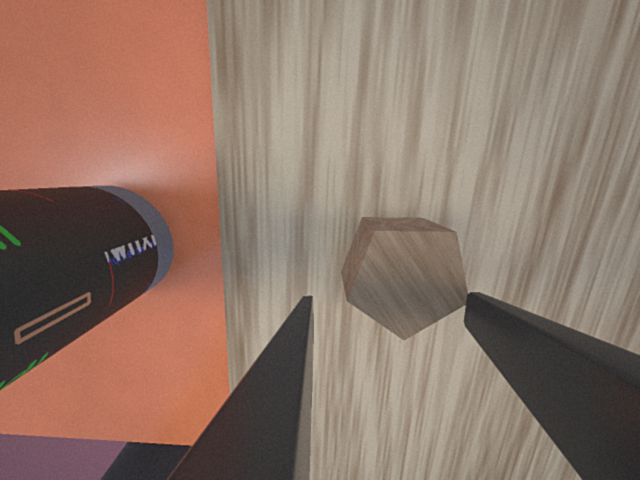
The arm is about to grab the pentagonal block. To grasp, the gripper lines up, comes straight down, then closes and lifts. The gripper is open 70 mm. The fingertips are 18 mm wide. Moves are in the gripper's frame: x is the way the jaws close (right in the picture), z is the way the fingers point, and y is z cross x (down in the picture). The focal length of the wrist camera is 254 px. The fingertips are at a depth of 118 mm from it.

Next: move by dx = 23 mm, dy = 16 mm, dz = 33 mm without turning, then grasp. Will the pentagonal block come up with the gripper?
No

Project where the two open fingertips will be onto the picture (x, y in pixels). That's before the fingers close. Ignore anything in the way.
(354, 305) and (470, 302)

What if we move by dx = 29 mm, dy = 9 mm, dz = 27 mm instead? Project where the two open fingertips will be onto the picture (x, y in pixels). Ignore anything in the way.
(366, 299) and (488, 297)

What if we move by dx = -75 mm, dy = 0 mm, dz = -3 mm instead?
(149, 318) and (302, 315)
